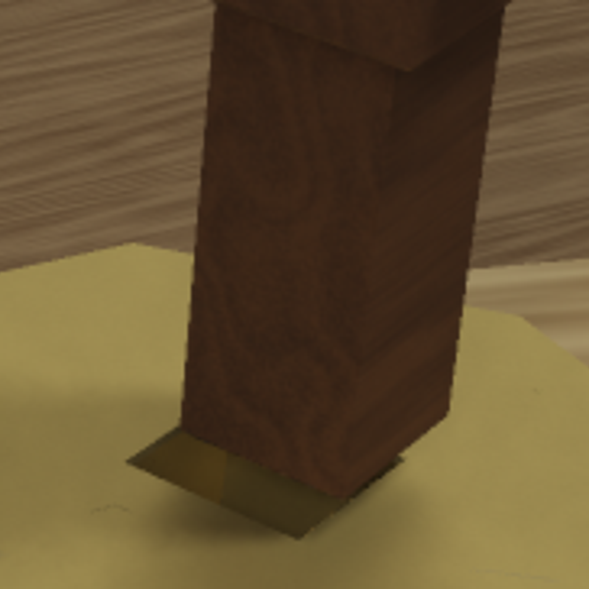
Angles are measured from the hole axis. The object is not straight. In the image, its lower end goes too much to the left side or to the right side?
right
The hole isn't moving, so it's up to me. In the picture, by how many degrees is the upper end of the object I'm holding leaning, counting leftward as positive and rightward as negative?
3°
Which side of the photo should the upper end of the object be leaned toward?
The right.
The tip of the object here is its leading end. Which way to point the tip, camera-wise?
Toward the camera.
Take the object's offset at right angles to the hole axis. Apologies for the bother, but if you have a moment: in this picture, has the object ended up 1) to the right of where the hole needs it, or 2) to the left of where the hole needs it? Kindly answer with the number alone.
1
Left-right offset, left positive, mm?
-4.3 mm
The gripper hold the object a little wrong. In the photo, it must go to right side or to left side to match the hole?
Left side
